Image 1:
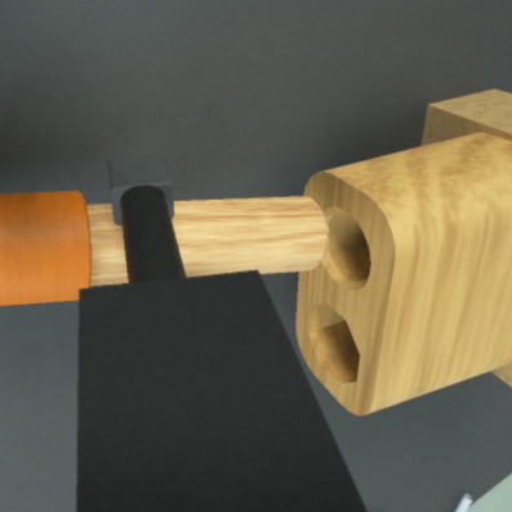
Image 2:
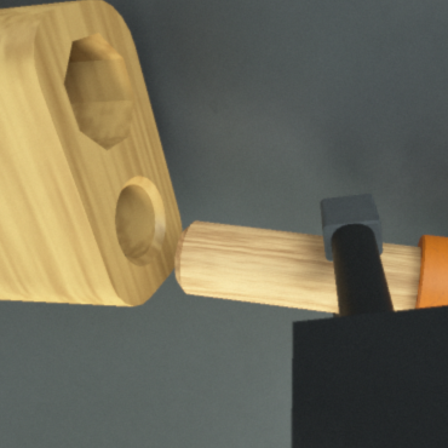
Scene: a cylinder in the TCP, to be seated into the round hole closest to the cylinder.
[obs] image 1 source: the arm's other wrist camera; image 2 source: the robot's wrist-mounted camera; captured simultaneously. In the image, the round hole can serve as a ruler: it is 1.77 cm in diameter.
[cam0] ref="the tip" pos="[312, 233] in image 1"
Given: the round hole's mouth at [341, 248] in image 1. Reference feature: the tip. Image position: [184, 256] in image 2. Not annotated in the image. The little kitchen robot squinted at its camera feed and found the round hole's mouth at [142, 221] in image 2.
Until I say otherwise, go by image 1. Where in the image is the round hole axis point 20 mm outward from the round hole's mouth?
[269, 269]
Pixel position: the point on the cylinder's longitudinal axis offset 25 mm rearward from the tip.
[212, 238]
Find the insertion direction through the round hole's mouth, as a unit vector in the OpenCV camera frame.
[0.95, -0.24, 0.20]
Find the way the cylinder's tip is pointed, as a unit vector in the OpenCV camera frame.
[0.98, -0.05, 0.20]
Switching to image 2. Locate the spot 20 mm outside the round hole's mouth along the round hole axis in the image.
[219, 222]
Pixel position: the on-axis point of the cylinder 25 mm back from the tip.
[287, 269]
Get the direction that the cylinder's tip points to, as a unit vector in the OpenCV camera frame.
[-0.99, -0.12, 0.08]
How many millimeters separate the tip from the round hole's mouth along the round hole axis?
10 mm
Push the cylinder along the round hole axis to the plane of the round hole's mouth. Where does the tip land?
[147, 255]
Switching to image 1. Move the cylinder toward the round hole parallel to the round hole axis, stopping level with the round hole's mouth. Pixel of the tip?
[349, 223]
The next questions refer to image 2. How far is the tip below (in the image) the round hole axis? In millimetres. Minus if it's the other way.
+8
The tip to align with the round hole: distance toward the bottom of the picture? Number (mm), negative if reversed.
-8
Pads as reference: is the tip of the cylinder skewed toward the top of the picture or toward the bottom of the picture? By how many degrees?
10° up
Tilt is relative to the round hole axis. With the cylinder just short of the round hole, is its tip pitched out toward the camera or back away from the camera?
Out toward the camera
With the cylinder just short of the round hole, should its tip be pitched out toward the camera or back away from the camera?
Back away from the camera
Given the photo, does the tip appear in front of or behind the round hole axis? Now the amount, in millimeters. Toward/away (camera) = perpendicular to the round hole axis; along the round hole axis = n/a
2 mm behind
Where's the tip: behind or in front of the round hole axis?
Behind
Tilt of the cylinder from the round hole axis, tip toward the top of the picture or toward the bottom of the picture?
Up
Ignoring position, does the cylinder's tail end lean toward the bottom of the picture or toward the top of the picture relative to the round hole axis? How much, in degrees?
6° down
